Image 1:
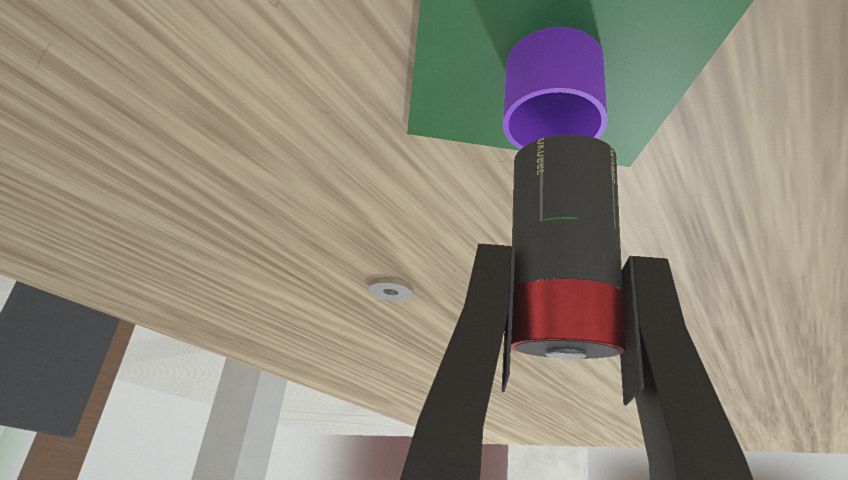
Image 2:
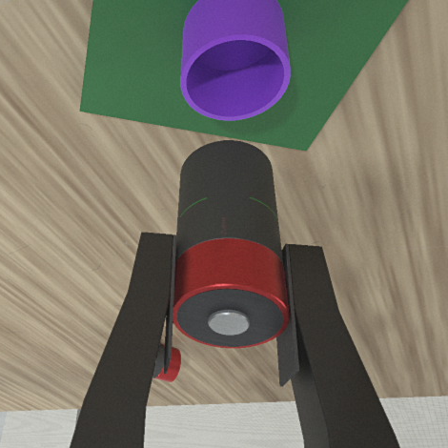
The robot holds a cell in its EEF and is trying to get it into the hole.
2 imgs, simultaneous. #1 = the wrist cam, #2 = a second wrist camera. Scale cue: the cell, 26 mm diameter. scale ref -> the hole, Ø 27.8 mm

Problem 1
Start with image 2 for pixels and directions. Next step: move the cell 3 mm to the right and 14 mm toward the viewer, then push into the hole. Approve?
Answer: Not yet. Tilt the cell's back end 8° away from the viewer, pivoting on its tip. Then make that move, and guide it straight in.
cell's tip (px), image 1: (564, 159)
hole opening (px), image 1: (554, 124)
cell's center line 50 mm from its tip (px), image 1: (565, 350)
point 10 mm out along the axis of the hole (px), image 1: (554, 150)
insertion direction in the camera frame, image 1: [0.11, -0.88, 0.46]
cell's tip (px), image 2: (225, 175)
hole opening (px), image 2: (234, 81)
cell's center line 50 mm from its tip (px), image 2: (228, 320)
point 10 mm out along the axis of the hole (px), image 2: (234, 104)
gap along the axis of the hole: 24 mm
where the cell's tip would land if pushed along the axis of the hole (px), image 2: (224, 117)
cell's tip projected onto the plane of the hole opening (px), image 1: (563, 91)
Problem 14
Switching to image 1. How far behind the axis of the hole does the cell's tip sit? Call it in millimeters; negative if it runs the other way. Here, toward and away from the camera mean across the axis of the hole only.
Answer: -14
